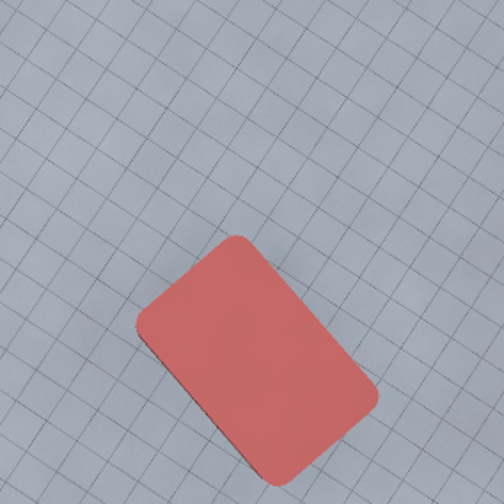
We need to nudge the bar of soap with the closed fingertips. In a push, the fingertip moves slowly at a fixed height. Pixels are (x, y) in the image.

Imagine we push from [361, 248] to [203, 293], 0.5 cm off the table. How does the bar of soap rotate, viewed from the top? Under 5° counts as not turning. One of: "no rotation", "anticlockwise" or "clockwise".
anticlockwise
